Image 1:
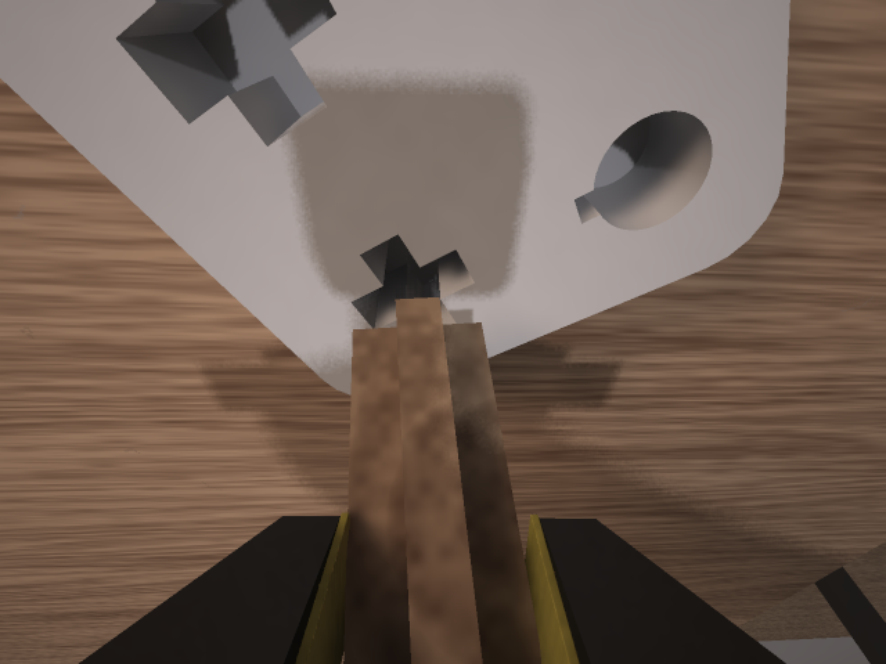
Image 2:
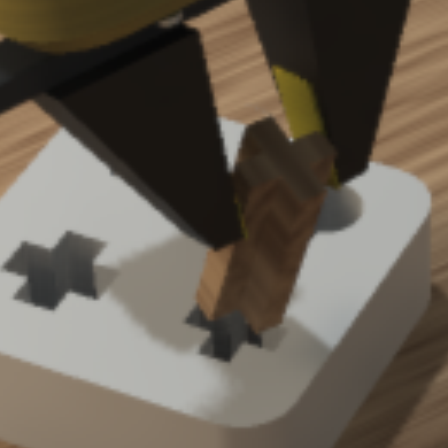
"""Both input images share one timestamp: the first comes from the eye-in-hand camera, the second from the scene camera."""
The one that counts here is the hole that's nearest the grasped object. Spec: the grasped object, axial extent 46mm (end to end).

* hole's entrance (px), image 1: (412, 292)
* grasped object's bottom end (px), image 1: (418, 336)
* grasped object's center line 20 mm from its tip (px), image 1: (427, 460)
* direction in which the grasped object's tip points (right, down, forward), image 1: [-0.10, -0.85, 0.53]
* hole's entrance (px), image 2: (236, 326)
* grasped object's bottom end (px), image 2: (243, 292)
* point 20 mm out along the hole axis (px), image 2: (231, 253)
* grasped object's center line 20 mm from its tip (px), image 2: (261, 236)
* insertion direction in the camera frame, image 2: [0.04, 0.71, 0.70]
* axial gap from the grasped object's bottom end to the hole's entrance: 10.2 mm
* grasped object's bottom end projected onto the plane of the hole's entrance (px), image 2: (245, 329)
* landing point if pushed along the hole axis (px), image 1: (418, 301)
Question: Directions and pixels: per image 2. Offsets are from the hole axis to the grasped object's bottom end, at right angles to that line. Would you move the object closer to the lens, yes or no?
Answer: No
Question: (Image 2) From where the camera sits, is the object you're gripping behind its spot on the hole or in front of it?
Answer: In front
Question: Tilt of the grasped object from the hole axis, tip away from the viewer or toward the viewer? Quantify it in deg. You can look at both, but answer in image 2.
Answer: 14 degrees away
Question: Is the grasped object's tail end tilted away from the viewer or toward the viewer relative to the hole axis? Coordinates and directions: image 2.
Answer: toward
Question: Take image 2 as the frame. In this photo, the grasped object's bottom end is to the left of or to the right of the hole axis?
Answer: right
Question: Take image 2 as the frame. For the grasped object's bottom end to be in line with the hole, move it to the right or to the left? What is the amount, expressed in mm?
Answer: 1.8 mm left
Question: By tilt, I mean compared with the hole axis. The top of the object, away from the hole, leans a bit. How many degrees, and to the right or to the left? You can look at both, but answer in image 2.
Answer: 12° to the right
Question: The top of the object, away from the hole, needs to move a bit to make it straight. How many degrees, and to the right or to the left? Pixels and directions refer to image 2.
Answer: 12° to the left
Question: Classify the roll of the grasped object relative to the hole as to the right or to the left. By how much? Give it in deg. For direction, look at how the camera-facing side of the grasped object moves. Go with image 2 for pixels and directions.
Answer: 29 degrees left
